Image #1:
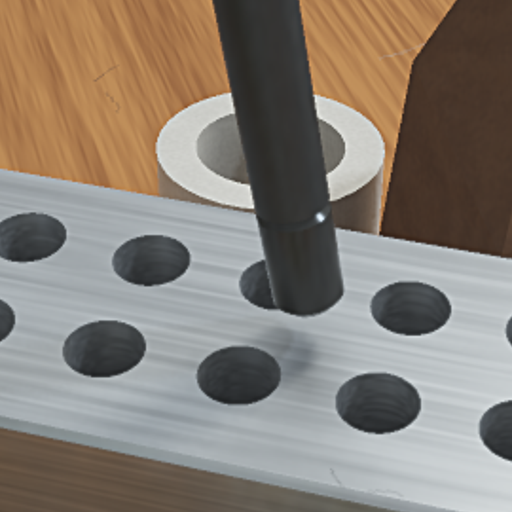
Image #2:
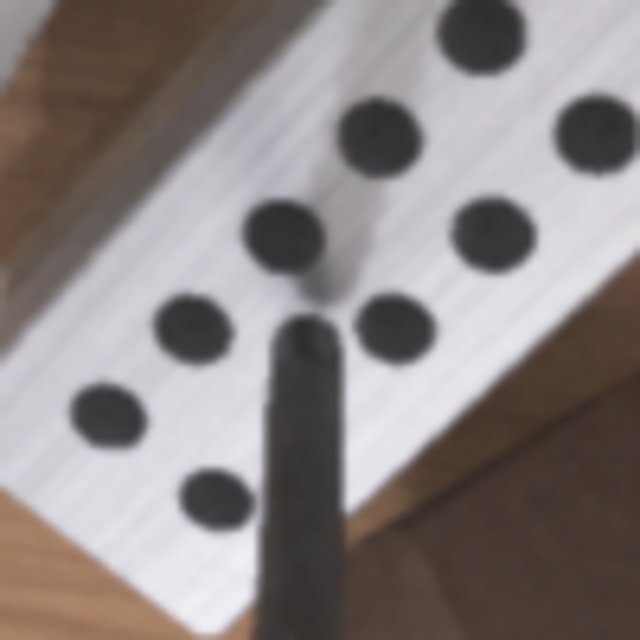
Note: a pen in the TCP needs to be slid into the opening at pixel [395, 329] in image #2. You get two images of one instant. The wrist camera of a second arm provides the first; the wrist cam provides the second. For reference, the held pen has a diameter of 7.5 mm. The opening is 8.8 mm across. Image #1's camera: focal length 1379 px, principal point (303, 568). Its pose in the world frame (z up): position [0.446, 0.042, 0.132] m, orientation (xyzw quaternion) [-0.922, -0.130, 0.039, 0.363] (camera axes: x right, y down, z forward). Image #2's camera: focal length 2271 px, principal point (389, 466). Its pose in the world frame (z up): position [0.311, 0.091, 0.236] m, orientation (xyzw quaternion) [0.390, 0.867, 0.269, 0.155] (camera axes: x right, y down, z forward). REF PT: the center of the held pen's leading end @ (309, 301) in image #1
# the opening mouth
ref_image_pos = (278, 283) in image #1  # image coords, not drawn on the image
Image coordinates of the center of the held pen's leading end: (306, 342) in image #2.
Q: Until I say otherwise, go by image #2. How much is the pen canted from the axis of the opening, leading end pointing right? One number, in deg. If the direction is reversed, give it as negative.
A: -7

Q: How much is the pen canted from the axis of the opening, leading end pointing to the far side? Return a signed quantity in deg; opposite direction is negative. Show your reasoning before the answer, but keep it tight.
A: If it were straight, the pen would be seen about 31° from end-on
It's seen about 24° from end-on
Its back end leans 31 - 24 = 7° to the near side, so its leading end points to the far side
So: 7
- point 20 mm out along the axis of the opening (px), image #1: (275, 125)
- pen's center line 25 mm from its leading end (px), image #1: (269, 75)
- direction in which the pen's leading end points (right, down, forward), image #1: [0.15, 0.68, 0.72]
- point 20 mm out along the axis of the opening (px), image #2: (369, 433)
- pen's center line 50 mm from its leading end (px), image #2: (299, 596)
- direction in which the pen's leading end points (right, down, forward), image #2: [-0.02, -0.46, 0.89]
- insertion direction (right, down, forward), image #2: [0.13, -0.54, 0.83]
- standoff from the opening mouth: 4.2 mm
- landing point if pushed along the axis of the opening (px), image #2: (313, 322)
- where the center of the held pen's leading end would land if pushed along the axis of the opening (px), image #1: (309, 331)

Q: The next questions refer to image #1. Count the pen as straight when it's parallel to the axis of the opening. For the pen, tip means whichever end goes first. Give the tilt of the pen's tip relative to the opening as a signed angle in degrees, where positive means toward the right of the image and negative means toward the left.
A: +9°

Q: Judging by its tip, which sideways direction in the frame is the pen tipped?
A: Right

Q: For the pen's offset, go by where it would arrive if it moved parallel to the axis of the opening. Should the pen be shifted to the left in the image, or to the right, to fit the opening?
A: It should be shifted to the left.

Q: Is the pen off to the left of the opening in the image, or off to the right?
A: It's off to the right.
